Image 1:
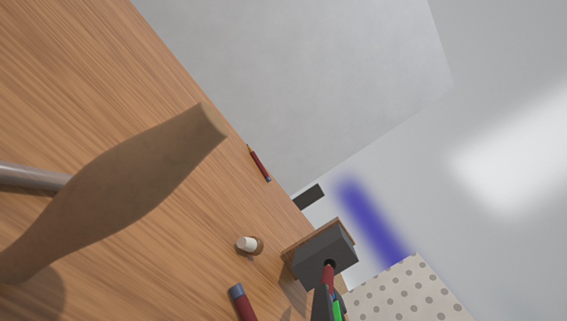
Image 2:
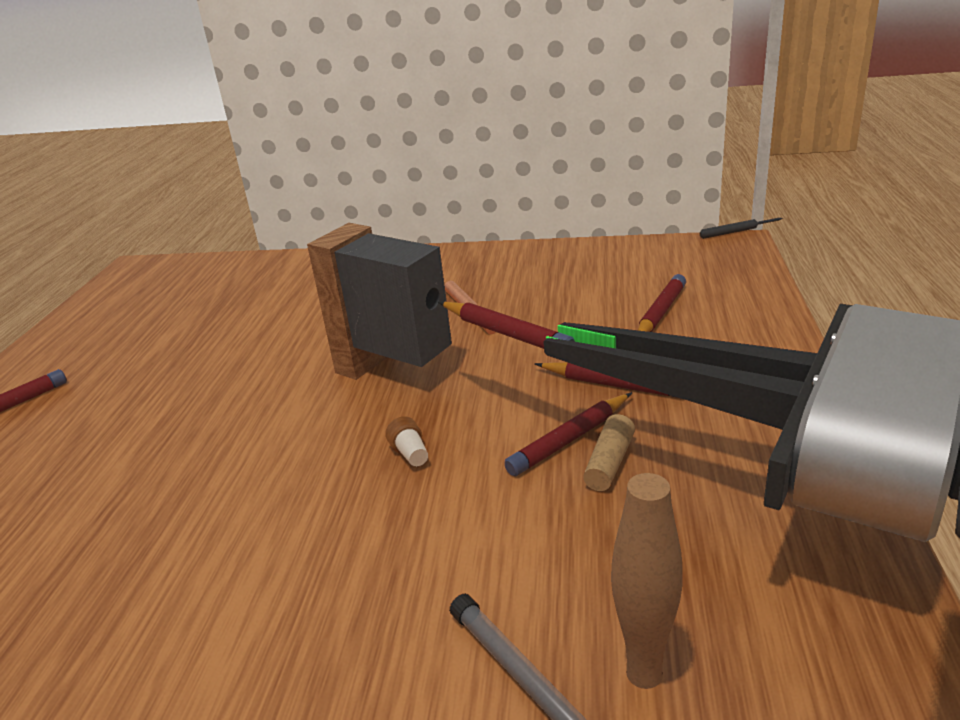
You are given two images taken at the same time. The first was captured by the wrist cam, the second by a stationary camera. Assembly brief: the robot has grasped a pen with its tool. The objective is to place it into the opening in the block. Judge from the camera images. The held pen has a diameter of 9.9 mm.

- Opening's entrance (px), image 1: (329, 264)
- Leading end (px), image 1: (328, 264)
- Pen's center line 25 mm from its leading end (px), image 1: (328, 272)
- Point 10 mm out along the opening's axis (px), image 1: (330, 269)
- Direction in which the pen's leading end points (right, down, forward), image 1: [0.20, 0.11, 0.97]
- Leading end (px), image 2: (438, 302)
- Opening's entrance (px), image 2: (432, 298)
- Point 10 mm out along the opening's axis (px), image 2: (447, 302)
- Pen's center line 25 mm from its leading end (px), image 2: (472, 313)
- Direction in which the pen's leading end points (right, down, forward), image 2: [-0.73, -0.28, 0.62]
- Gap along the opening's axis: 6.6 mm
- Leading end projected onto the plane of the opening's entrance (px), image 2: (428, 299)
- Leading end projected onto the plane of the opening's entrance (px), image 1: (328, 261)
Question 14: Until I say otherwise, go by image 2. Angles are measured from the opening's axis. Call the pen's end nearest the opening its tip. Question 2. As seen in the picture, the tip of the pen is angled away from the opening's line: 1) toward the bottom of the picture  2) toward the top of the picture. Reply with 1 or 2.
2
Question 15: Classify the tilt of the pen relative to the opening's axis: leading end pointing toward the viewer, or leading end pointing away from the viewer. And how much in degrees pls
Away, 7.2°
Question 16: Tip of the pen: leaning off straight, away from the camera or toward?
Away
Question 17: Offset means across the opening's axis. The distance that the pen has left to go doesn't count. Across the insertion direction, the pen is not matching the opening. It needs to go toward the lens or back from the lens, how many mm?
Back from the lens, 3.2 mm.
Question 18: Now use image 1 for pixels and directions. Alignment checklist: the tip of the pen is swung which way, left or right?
right
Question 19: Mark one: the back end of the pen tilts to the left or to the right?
left
